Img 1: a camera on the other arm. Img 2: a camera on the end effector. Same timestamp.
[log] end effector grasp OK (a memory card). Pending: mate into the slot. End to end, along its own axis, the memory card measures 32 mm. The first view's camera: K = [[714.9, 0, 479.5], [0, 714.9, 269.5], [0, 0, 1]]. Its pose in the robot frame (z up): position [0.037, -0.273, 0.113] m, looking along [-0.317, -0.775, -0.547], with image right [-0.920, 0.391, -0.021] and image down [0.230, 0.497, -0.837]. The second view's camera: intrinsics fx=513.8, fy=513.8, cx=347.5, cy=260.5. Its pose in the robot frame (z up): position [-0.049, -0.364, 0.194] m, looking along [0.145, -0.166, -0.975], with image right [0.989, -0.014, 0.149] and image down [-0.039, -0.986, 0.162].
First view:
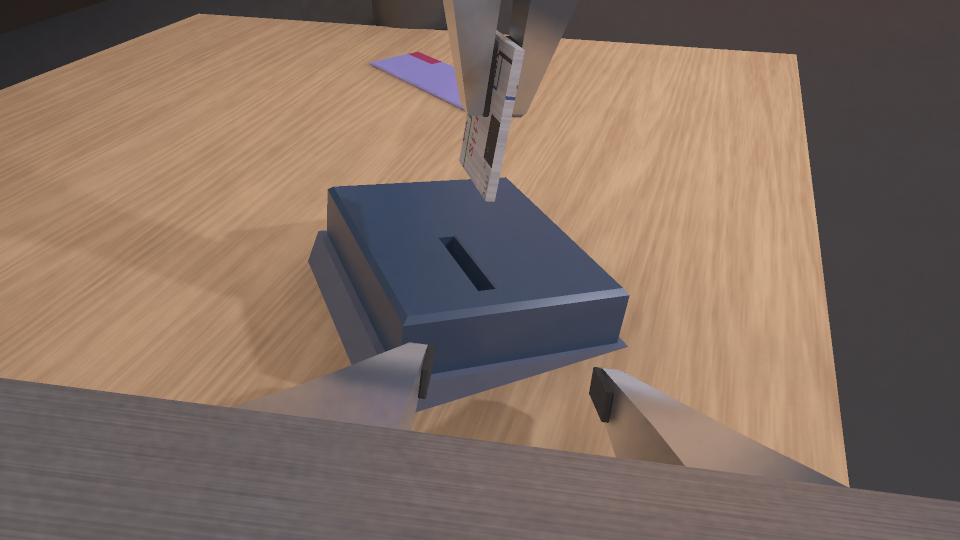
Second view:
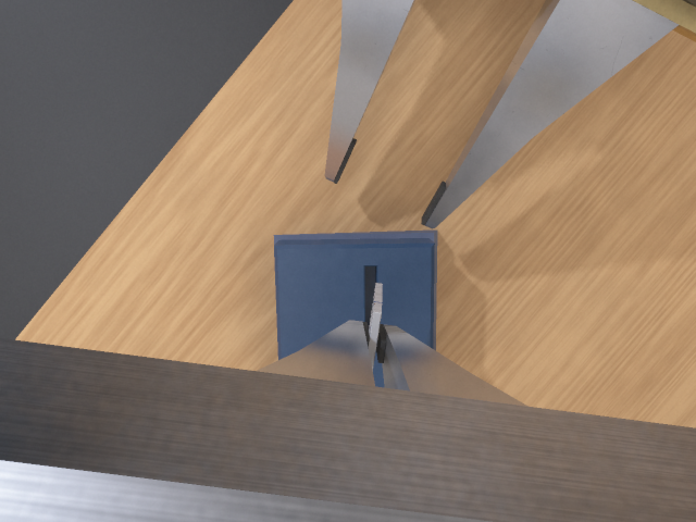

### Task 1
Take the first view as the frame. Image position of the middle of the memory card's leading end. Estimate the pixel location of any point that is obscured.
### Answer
(475, 181)
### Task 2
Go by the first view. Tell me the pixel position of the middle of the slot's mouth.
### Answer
(465, 260)
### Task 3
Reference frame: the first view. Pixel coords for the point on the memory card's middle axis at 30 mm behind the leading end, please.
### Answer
(500, 46)
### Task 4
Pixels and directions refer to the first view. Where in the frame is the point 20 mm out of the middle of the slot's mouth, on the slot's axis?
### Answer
(475, 183)
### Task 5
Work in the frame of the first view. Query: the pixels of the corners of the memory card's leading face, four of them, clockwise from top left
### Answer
(458, 162), (467, 162), (494, 202), (485, 202)
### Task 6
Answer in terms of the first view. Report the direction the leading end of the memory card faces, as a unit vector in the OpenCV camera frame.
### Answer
[-0.17, 0.88, 0.45]
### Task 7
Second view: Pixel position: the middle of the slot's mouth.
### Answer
(371, 302)
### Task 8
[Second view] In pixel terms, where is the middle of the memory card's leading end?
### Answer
(373, 319)
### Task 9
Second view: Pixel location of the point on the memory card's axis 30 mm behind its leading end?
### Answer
(370, 354)
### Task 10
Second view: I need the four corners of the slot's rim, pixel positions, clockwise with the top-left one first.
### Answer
(364, 266), (376, 266), (377, 338), (365, 338)
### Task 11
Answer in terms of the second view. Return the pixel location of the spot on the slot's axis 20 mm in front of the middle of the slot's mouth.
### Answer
(373, 318)
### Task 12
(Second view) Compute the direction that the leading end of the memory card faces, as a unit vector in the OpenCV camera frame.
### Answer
[0.07, -0.19, 0.98]
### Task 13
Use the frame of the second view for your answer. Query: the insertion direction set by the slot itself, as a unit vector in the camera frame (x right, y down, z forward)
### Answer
[0.00, -0.17, 0.99]
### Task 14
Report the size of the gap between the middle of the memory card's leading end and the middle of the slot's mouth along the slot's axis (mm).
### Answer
20.6 mm
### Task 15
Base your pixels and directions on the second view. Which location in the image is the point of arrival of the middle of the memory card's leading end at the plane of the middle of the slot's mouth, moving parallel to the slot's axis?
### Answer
(370, 303)
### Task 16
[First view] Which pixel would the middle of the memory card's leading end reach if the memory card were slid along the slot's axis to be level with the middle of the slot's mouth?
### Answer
(465, 260)
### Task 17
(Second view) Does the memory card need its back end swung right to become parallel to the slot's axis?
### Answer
yes
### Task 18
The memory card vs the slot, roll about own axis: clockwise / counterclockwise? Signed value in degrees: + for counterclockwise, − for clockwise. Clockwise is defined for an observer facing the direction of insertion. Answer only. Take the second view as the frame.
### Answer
-8.5
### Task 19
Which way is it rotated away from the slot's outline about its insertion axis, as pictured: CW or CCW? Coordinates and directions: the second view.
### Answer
CW
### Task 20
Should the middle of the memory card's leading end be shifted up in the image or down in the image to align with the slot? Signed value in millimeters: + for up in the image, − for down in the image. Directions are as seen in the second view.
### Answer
0.2
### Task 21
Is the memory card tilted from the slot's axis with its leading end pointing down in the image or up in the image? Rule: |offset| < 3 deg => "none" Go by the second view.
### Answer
none
